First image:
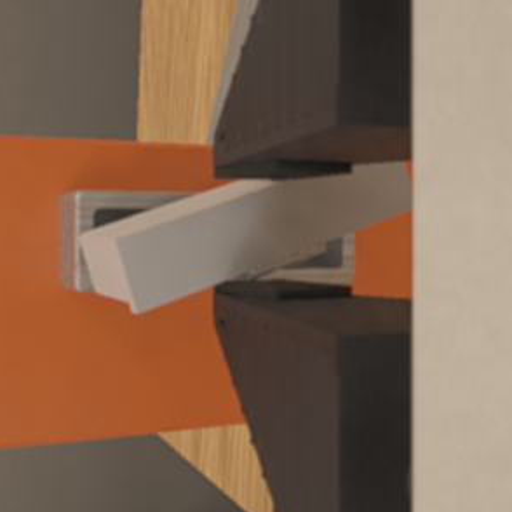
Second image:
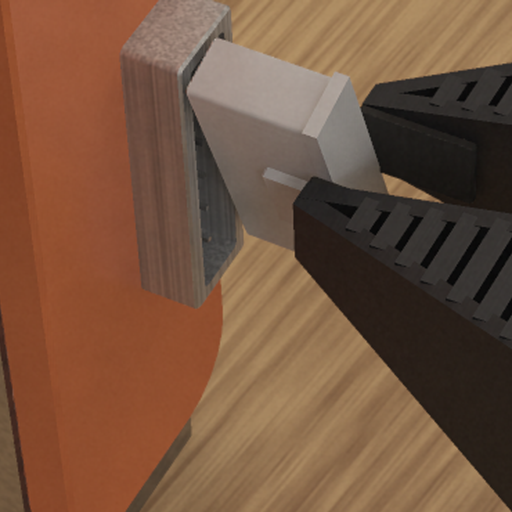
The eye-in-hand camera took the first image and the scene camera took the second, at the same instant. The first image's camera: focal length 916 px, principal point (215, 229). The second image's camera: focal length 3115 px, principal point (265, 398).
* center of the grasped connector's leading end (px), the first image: (215, 220)
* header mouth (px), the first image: (226, 240)
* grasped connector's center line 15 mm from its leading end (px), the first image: (263, 221)
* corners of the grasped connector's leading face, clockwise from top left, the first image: (77, 234), (321, 152), (336, 207), (96, 295)
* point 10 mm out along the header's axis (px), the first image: (258, 241)
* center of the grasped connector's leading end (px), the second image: (231, 139)
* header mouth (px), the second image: (214, 163)
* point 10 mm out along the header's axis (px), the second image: (283, 188)
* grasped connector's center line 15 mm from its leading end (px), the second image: (335, 176)
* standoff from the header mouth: 1.0 mm
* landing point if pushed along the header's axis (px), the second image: (224, 136)
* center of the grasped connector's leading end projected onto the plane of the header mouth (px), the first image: (211, 220)
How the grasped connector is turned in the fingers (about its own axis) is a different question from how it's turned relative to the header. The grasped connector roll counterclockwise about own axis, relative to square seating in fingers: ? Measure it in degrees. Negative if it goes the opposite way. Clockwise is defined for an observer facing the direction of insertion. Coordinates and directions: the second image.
+18
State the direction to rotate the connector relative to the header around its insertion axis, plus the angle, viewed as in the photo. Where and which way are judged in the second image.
clockwise, 18°
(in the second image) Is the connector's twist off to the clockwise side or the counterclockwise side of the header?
counterclockwise
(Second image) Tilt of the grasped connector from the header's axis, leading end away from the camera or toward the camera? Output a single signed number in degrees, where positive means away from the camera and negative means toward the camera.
+1
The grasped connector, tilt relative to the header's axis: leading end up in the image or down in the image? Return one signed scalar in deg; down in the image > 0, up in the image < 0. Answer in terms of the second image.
0
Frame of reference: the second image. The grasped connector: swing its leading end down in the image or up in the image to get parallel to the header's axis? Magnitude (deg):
0 degrees
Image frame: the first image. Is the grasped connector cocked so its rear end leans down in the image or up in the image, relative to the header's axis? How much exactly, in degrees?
down, 1 degree
